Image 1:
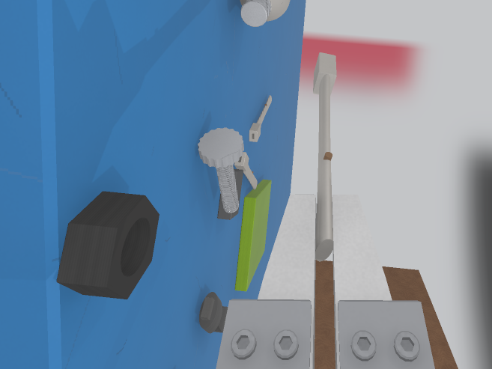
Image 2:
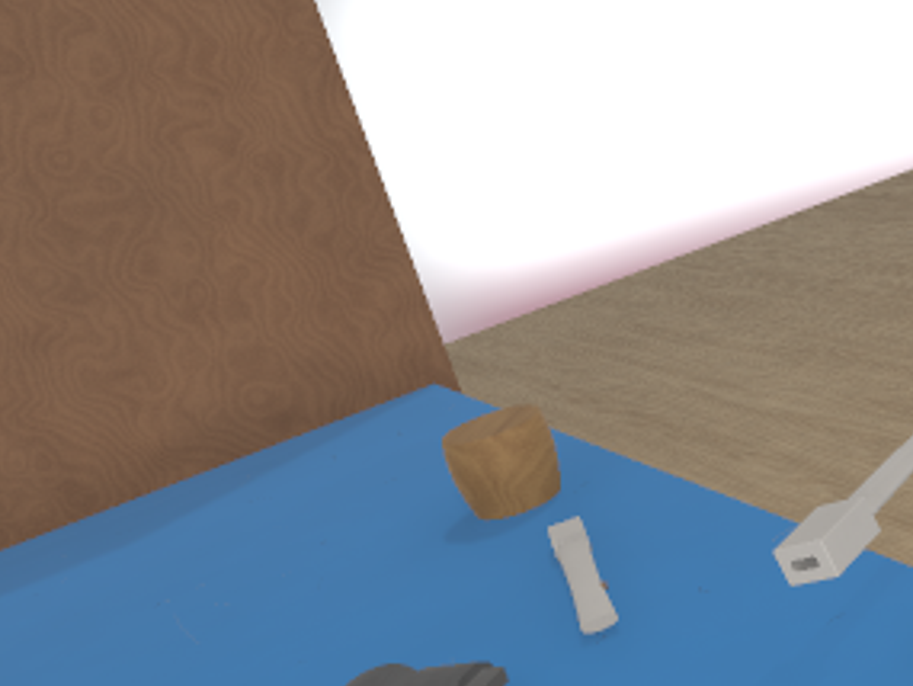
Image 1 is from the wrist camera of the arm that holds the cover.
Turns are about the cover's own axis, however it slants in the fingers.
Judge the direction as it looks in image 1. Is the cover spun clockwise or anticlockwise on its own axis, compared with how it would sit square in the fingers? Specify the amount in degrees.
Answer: 14° clockwise

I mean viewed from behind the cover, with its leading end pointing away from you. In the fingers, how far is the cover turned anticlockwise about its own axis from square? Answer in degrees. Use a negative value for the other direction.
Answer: -14
